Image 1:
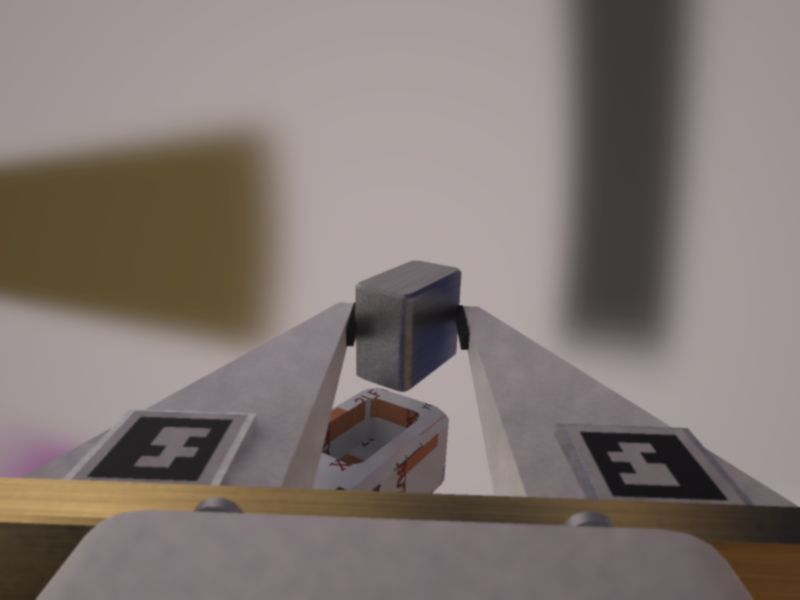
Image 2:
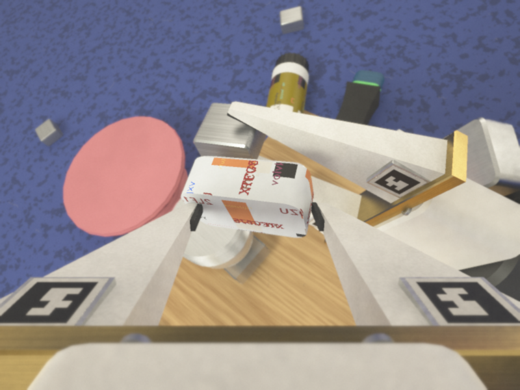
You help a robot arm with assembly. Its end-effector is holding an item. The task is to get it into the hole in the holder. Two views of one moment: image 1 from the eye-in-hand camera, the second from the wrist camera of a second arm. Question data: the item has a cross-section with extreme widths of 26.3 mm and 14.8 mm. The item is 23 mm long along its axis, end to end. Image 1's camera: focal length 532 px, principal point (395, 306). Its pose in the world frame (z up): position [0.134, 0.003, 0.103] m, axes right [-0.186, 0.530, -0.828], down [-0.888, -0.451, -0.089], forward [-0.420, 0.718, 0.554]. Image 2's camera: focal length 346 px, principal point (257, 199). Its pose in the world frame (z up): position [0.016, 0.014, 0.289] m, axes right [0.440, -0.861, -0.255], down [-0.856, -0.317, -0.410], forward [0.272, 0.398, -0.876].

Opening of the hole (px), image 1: (364, 427)
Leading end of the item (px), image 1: (408, 365)
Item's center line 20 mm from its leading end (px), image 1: (410, 287)
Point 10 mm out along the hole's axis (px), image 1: (366, 387)
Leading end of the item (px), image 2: (223, 154)
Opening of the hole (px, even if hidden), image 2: (251, 176)
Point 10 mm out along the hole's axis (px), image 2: (257, 156)
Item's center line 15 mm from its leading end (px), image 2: (235, 128)
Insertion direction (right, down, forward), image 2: [-0.24, 0.86, -0.45]
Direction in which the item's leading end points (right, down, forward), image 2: [-0.30, 0.84, -0.45]
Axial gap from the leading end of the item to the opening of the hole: 10 mm
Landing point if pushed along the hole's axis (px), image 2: (216, 174)
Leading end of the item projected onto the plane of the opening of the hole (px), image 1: (406, 403)
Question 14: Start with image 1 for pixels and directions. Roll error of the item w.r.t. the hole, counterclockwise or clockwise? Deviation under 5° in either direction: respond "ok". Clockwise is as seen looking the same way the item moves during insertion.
ok
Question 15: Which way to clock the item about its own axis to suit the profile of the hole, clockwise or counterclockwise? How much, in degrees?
0°
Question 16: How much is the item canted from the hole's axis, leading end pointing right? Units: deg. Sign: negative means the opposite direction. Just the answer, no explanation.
1
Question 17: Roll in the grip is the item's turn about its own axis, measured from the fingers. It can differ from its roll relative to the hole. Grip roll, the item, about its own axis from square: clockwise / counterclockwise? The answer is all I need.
Clockwise
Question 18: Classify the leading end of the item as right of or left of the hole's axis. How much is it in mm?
Right, 10 mm
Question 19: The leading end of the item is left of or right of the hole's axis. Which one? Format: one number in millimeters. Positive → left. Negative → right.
-10
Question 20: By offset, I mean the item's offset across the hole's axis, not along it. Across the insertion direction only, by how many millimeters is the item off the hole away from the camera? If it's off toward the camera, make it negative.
+12 mm
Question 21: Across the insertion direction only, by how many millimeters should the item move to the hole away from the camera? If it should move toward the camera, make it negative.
-12 mm
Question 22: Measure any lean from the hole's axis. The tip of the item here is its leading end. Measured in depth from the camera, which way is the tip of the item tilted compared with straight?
Away from the camera
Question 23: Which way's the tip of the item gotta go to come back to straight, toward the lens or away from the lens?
Toward
